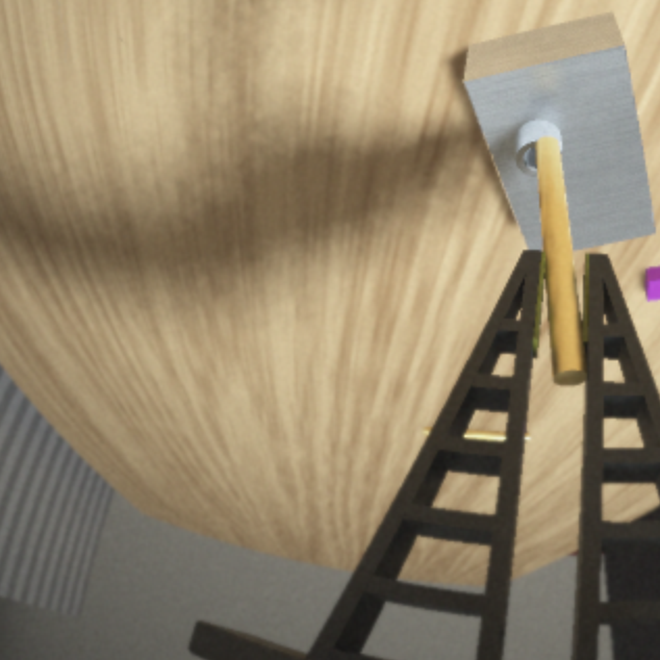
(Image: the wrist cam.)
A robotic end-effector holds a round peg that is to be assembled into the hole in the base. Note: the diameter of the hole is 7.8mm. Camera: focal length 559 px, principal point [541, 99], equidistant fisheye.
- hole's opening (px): [539, 159]
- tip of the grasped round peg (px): [547, 145]
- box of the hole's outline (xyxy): [525, 148, 553, 169]
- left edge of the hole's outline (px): [525, 160]
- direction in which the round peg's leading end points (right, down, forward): [-0.05, -0.54, 0.84]
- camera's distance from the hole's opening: 15.8 cm
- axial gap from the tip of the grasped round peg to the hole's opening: 2 mm
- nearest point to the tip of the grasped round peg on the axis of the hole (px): [539, 164]
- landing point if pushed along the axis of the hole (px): [546, 140]

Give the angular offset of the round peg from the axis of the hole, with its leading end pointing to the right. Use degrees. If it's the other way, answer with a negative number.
-0.6

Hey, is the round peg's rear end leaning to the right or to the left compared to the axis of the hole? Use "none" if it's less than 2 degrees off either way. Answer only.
none

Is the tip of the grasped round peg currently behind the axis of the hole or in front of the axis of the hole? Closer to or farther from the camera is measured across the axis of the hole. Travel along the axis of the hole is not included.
in front

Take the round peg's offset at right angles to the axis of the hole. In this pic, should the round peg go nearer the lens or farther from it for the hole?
Farther
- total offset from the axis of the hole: 7 mm
